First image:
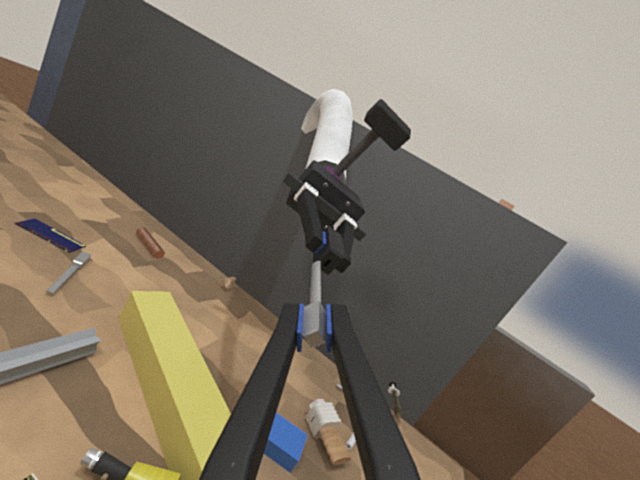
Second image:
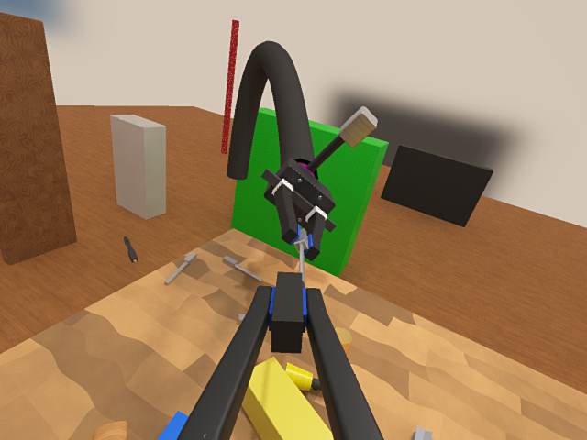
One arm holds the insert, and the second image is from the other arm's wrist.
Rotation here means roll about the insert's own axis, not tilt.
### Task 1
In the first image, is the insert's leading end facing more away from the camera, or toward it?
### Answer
away

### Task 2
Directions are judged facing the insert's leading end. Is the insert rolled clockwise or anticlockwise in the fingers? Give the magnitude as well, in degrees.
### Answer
29 deg clockwise
